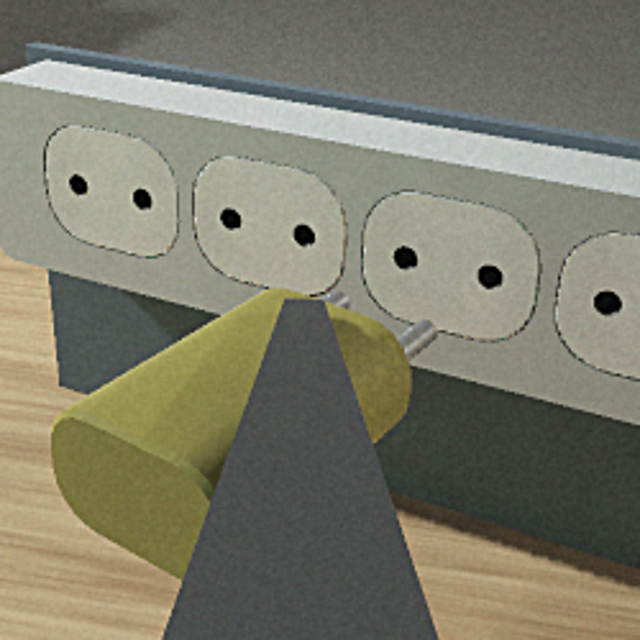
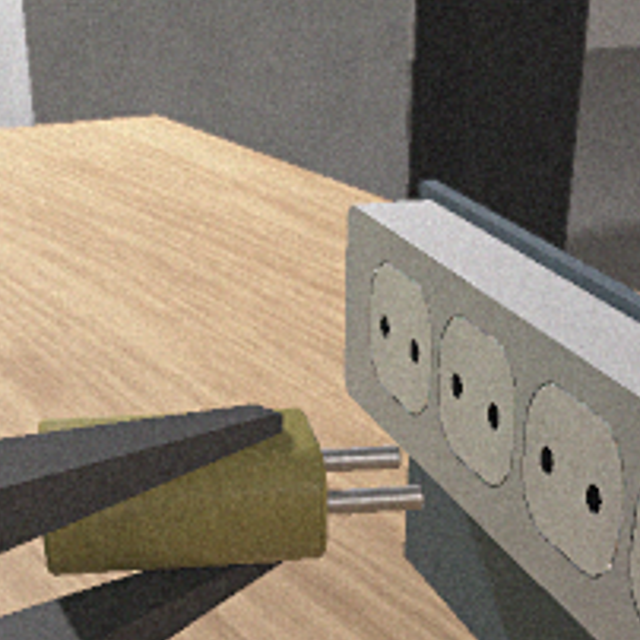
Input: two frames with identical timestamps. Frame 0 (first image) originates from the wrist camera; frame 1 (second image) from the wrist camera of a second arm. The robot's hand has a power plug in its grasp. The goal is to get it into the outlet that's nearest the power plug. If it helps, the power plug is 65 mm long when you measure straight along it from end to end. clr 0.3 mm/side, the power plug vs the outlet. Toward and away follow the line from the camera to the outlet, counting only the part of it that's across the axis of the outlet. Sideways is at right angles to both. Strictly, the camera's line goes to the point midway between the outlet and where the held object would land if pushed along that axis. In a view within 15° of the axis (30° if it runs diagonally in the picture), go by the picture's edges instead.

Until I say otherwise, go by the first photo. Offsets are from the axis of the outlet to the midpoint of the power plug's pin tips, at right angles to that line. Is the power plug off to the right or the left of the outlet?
It's off to the left.

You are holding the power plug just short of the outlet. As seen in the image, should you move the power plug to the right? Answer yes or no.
Yes

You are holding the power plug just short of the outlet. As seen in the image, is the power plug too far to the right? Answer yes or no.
No

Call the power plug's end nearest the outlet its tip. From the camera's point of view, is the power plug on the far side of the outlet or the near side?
The near side

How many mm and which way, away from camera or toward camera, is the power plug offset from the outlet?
2 mm toward the camera.

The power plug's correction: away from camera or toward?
Away from the camera.

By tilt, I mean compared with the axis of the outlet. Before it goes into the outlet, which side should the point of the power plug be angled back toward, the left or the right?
It should be angled back toward the left.

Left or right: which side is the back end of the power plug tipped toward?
Left
